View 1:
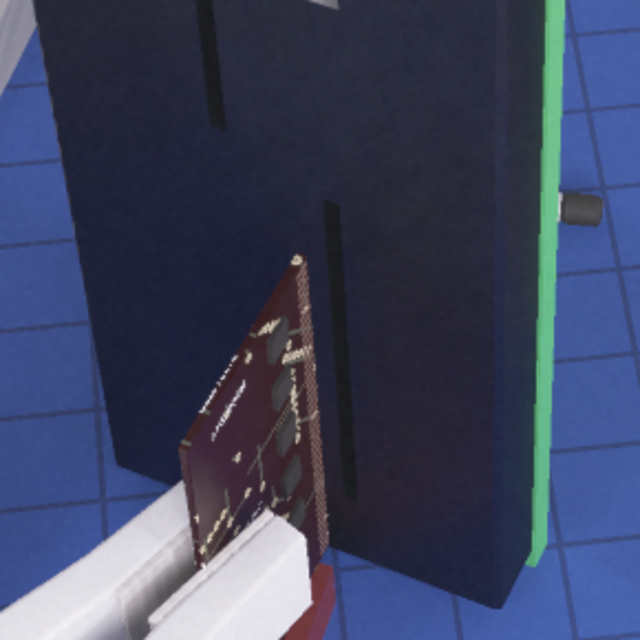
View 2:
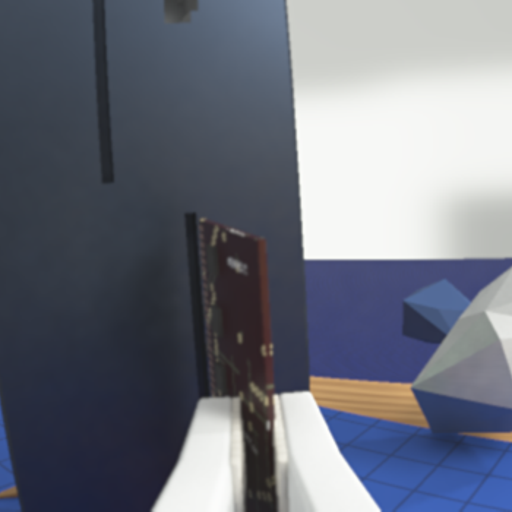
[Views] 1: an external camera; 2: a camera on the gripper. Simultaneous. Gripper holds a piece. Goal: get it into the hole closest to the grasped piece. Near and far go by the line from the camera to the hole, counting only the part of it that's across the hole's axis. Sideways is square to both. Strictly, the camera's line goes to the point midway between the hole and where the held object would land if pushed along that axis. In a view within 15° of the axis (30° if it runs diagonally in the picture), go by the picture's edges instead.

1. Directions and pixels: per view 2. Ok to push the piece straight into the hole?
Yes. It's lined up and straight, so guide it straight in.
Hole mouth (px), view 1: (341, 361)
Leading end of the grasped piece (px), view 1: (315, 407)
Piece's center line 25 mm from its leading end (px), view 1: (252, 514)
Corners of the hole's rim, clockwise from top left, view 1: (322, 202), (339, 207), (357, 500), (343, 494)
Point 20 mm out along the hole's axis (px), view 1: (293, 444)
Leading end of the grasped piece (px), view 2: (214, 395)
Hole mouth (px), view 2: (203, 382)
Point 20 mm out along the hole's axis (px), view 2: (223, 408)
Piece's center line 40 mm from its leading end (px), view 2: (268, 464)
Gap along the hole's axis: 11 mm
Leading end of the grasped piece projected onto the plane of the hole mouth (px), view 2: (203, 381)
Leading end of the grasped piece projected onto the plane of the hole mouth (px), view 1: (342, 361)
